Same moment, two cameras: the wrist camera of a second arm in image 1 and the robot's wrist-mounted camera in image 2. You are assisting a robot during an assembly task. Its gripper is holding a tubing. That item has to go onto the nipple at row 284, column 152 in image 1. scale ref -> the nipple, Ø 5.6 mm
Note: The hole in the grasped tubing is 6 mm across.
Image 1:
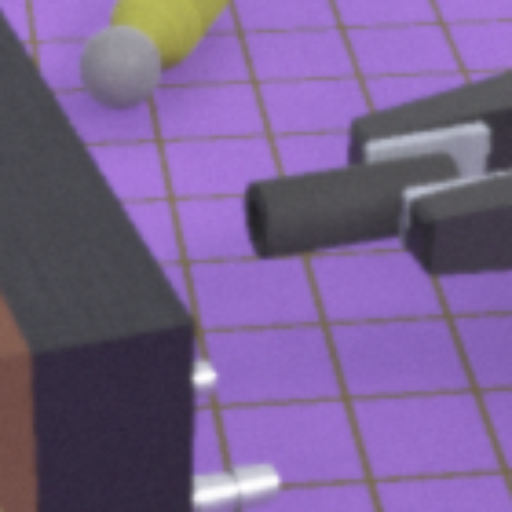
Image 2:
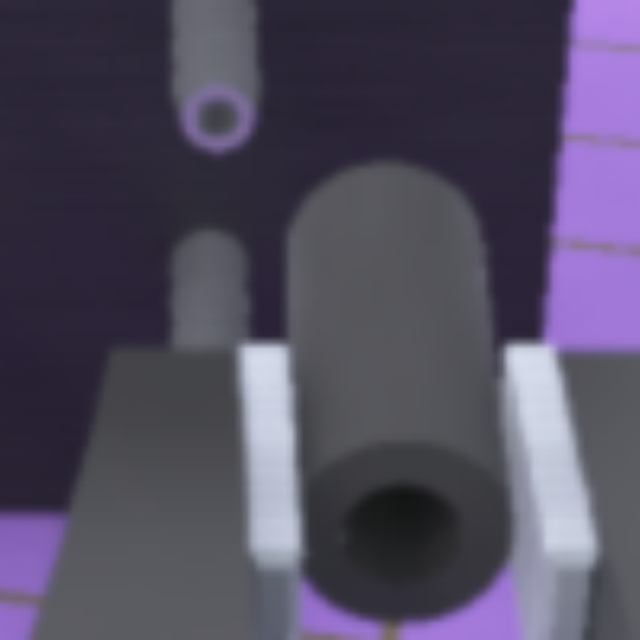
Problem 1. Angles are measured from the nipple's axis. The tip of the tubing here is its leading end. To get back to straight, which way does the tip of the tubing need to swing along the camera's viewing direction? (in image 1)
Toward the camera
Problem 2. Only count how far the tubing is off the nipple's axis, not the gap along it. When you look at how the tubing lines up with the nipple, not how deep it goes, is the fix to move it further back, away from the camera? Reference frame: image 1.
No
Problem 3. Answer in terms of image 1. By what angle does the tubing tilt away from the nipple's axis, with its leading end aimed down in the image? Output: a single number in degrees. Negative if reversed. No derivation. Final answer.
-1.0
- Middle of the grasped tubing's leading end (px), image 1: (255, 220)
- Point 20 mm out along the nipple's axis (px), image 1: (291, 258)
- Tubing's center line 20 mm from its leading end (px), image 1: (390, 199)
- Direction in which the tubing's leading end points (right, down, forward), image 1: [-0.95, 0.18, -0.24]
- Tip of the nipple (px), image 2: (217, 118)
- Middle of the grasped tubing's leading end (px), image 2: (384, 247)
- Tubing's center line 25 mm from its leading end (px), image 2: (398, 490)
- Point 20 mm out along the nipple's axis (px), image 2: (224, 277)
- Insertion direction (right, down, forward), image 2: [0.00, -0.57, 0.82]
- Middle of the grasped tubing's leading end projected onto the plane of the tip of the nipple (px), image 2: (364, 104)
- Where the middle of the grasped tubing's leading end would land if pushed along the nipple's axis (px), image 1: (131, 243)
